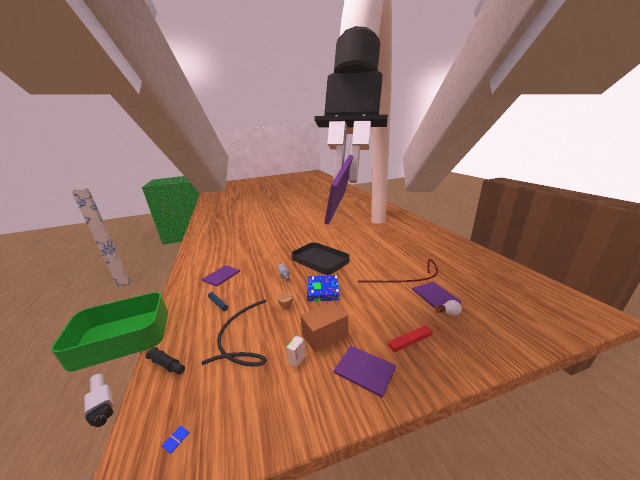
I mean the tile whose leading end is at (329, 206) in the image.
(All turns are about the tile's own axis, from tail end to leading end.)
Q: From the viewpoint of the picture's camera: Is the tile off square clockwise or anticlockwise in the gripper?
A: Clockwise

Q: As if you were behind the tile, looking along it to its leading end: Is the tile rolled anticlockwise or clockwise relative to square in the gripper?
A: Anticlockwise

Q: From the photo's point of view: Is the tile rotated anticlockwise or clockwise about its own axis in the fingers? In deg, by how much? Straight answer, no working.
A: Clockwise, 12.3°
